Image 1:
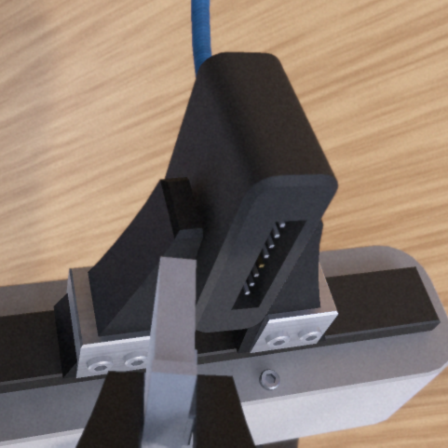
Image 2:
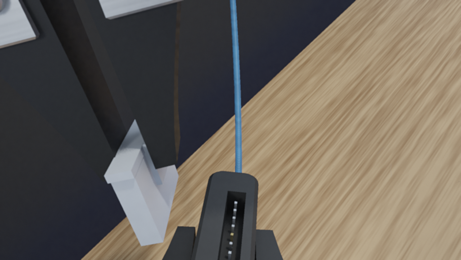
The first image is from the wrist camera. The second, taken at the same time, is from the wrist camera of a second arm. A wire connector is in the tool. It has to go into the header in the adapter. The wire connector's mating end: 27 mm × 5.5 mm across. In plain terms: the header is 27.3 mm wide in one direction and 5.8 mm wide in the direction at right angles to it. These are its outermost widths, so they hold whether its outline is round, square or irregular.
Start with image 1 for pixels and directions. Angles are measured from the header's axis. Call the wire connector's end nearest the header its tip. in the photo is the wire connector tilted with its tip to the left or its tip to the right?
right

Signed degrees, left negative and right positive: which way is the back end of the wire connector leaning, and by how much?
-13°

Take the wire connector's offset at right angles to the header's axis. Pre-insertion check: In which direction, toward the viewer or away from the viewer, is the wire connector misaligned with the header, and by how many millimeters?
Toward the viewer, 7 mm

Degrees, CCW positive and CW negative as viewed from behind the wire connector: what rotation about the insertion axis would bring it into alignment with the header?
-6°

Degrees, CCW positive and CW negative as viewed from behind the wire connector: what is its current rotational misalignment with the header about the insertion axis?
6°

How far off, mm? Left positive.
18 mm

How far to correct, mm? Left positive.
-18 mm

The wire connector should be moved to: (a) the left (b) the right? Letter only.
b

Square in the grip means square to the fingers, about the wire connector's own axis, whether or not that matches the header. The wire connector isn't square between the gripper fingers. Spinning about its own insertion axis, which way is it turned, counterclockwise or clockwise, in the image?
clockwise

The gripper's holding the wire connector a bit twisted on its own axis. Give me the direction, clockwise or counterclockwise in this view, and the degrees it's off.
Clockwise, 4°

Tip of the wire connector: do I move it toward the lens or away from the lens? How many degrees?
Toward the lens, 12°
